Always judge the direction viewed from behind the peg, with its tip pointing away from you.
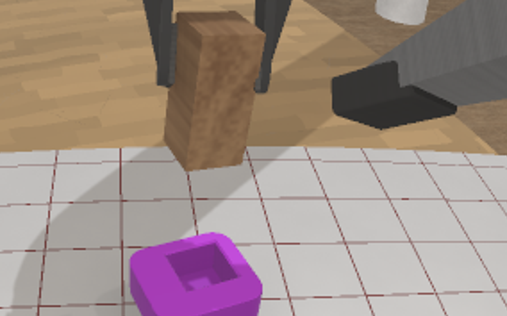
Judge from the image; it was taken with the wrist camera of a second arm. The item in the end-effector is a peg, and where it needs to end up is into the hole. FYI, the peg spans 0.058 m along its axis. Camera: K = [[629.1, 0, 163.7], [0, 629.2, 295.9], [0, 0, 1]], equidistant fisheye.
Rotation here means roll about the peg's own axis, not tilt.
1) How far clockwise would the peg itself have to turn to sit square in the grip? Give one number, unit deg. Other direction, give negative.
18
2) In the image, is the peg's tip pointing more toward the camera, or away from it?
Away
